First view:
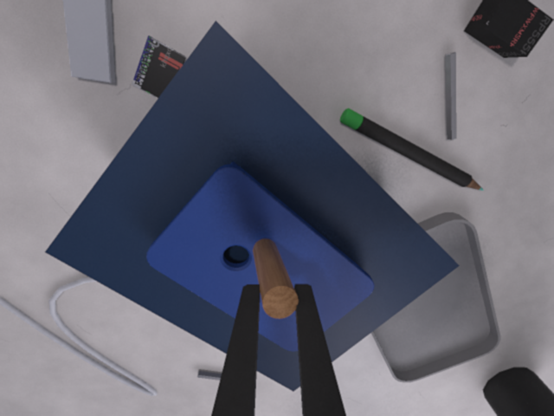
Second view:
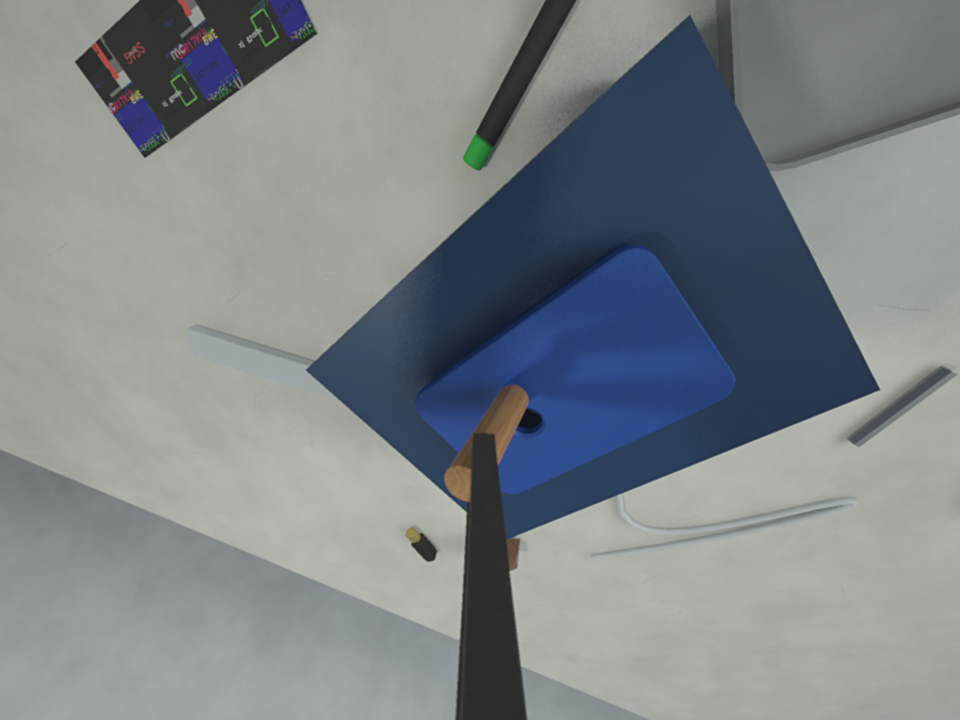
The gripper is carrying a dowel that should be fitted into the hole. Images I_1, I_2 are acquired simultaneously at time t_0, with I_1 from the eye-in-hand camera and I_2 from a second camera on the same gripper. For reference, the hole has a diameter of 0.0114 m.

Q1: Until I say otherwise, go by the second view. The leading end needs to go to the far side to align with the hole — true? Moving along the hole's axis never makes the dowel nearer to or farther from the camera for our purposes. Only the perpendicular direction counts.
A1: yes
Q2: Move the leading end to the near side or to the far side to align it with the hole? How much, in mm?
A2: far side, 12.7 mm
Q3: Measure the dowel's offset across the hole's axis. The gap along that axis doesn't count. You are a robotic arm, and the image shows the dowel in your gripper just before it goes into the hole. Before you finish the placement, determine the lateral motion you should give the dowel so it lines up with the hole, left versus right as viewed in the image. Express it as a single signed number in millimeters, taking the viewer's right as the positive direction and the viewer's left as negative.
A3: +5.0 mm
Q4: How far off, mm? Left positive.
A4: 5.0 mm
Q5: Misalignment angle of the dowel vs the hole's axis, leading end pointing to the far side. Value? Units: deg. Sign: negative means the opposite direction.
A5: 5.3
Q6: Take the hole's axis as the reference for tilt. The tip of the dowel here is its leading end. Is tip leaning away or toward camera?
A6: away
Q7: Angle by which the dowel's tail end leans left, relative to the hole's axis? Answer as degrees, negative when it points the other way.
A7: 11.8
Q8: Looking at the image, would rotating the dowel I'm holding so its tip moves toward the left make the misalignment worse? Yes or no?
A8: No
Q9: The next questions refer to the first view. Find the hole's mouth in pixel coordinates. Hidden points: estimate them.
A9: (236, 258)
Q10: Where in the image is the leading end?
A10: (265, 250)
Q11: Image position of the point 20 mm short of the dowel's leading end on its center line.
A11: (271, 270)
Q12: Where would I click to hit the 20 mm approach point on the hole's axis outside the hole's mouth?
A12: (233, 289)
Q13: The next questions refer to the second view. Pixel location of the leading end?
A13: (513, 398)
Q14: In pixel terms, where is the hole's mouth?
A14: (526, 423)
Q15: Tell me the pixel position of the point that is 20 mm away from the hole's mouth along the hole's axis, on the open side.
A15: (522, 465)
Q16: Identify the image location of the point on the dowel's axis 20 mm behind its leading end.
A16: (493, 432)
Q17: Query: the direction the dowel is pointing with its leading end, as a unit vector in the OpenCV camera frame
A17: [0.35, -0.38, 0.86]
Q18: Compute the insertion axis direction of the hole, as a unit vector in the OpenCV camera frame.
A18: [0.15, -0.49, 0.86]
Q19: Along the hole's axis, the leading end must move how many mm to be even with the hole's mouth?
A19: 3.9 mm
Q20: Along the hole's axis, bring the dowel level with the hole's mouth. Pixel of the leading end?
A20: (514, 391)
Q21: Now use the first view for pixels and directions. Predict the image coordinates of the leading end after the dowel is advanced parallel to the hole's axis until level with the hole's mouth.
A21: (264, 245)
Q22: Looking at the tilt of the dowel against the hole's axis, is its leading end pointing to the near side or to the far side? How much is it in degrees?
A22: far side, 12.4°
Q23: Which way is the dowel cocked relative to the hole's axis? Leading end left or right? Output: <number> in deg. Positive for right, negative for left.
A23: -3.6
